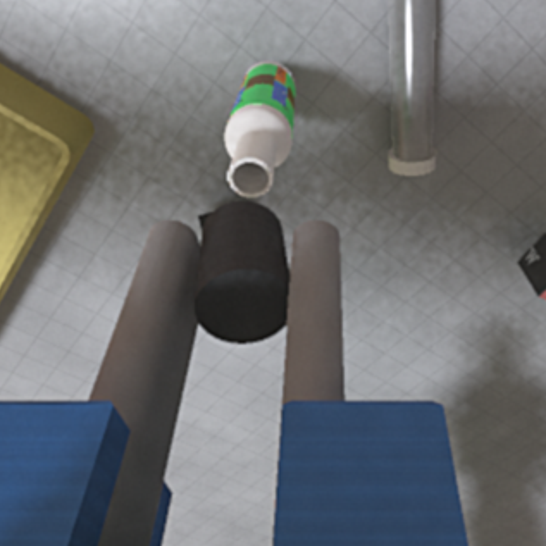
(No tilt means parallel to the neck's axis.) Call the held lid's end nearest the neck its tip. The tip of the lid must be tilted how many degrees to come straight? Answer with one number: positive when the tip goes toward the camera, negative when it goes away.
+2.1°
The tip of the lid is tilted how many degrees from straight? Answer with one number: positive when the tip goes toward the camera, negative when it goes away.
-2.1°
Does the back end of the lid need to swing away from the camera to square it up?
Yes
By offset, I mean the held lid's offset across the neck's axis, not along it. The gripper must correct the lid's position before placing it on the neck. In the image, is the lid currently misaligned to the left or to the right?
To the right
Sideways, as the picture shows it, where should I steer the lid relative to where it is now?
Further left
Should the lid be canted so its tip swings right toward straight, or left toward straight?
Right
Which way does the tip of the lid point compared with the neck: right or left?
Left
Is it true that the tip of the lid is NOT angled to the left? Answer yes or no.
no
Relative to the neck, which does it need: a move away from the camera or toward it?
toward
